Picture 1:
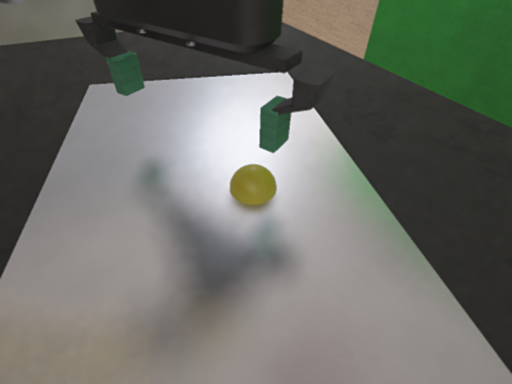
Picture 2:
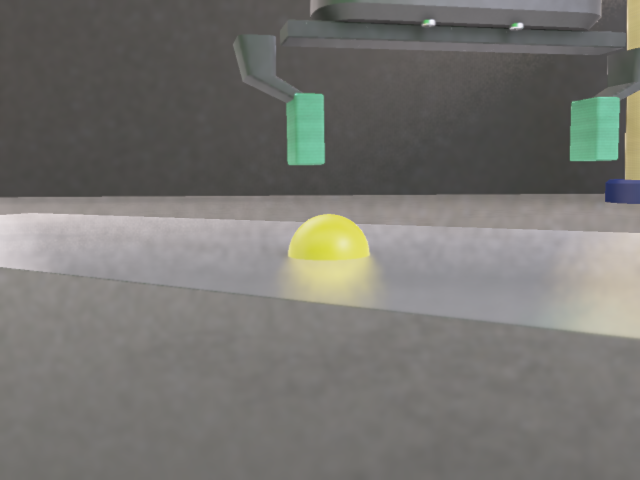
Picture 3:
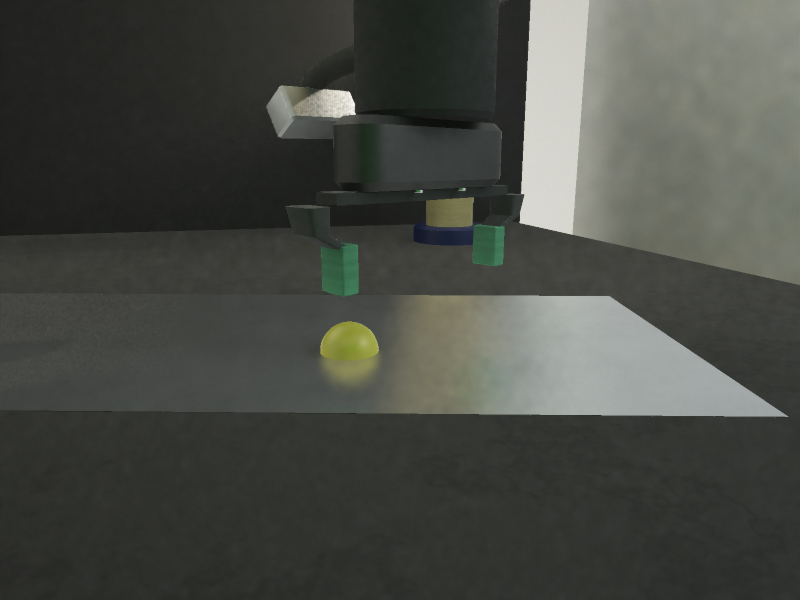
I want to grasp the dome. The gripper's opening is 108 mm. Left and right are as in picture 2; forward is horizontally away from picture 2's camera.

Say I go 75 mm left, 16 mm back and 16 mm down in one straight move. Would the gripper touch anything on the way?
No
